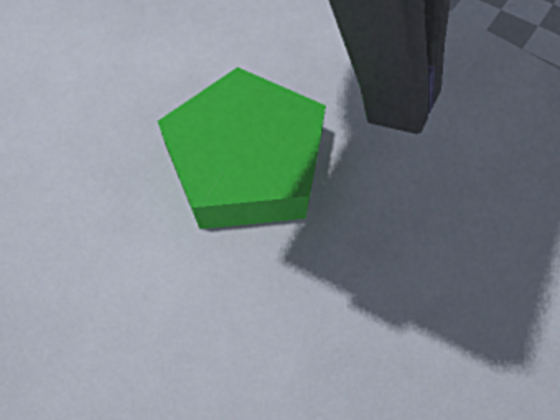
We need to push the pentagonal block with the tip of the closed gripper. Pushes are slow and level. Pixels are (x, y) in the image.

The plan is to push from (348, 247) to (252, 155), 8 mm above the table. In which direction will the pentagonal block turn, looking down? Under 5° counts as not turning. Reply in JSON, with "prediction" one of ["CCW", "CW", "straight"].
{"prediction": "straight"}
